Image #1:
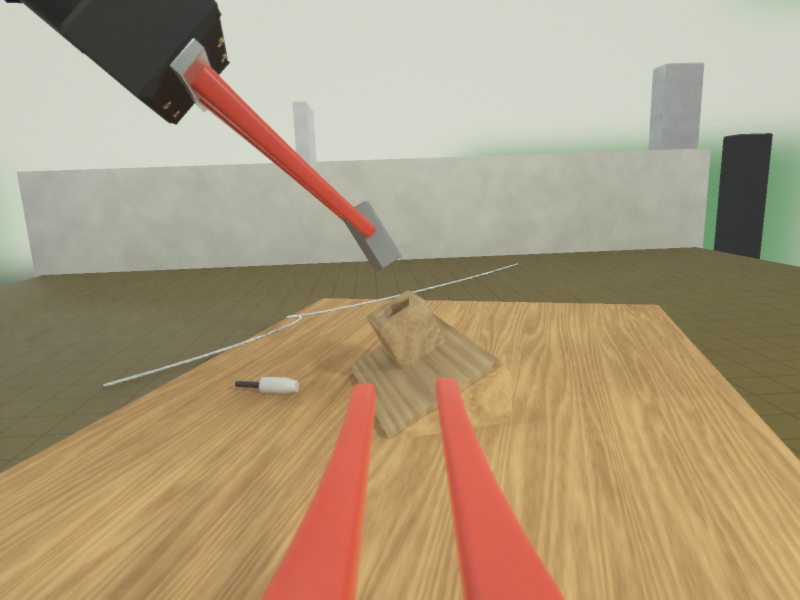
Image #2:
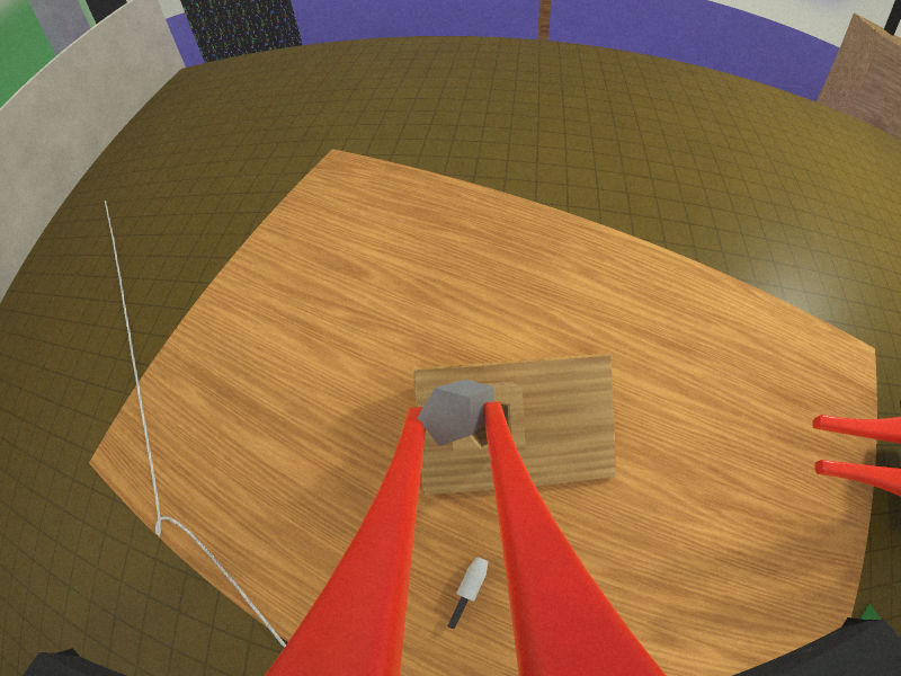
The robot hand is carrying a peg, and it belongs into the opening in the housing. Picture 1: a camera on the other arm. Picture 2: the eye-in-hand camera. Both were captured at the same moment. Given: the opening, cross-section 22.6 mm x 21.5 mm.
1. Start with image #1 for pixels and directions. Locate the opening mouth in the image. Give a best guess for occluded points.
[393, 308]

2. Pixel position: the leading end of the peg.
[389, 264]

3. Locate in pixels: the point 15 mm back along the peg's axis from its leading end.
[376, 242]

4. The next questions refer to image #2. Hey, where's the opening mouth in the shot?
[487, 422]

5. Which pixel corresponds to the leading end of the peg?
[474, 402]

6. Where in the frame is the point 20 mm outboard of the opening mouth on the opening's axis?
[490, 429]

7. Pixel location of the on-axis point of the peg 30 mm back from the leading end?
[454, 412]

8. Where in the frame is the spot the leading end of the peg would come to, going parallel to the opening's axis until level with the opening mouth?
[473, 397]

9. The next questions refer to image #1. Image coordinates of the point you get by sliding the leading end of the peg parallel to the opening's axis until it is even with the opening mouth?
[407, 296]

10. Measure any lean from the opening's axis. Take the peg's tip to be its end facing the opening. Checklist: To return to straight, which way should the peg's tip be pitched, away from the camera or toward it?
The tip should be pitched 15° away from the camera.

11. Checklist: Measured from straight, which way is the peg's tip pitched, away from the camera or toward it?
The tip is pitched 15° toward the camera.

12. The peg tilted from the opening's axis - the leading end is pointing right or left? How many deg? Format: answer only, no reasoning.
Right, 2 deg

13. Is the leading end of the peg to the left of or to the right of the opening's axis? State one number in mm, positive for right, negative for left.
+11.4

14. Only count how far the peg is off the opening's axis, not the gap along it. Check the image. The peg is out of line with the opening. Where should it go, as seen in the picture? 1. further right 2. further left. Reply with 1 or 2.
2

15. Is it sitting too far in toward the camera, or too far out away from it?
Too far out away from it

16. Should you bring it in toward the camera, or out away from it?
In toward the camera

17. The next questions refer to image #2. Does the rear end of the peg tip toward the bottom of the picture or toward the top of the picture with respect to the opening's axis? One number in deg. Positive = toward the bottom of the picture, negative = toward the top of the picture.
+1

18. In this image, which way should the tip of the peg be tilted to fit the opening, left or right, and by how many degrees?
Left, 15 degrees
